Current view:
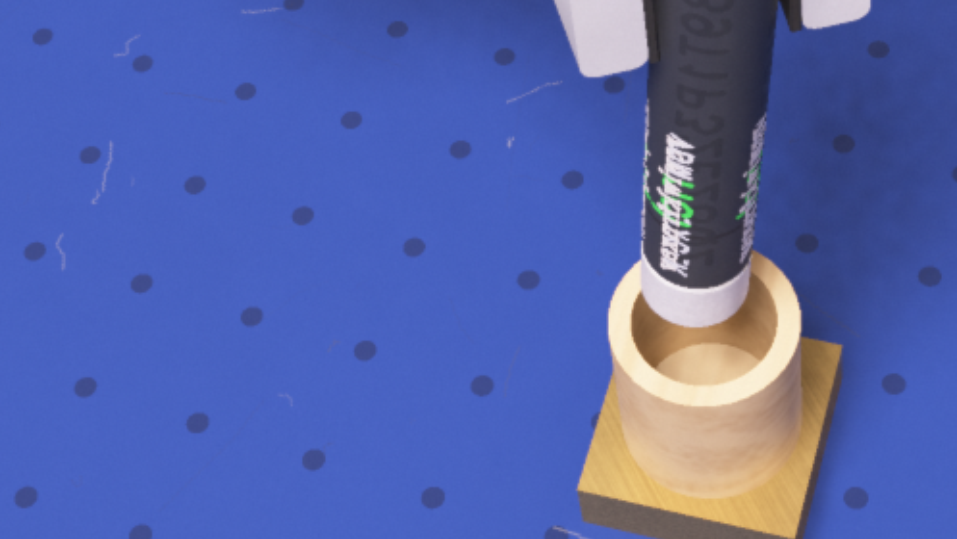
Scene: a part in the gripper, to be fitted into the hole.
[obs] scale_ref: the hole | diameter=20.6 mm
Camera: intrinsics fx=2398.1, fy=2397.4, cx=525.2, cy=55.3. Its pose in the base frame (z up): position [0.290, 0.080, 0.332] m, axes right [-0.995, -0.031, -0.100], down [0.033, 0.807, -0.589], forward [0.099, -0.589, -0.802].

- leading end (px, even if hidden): (694, 284)
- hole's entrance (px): (703, 320)
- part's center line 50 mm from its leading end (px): (709, 66)
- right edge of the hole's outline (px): (777, 315)
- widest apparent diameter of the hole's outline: 147 px
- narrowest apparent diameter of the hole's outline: 128 px
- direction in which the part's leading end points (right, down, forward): [0.02, 0.60, 0.80]
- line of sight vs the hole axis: 30 degrees
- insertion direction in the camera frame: [0.10, 0.59, 0.80]
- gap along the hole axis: 7.3 mm
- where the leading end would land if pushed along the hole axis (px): (696, 310)
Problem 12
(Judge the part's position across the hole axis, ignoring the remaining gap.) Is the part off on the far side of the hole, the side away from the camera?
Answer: Yes
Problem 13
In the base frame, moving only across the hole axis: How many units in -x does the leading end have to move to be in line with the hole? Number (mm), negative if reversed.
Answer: +1.0
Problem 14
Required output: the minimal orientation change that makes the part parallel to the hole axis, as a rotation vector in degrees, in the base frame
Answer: [-1, 5, 0]
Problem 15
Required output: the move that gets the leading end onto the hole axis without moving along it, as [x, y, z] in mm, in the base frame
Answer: [-1.0, 1.6, 0.0]
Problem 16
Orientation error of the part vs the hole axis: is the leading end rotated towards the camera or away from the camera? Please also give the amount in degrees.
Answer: towards, 1 degree
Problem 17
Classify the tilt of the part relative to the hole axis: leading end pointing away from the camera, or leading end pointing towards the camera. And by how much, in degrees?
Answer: towards, 1 degree
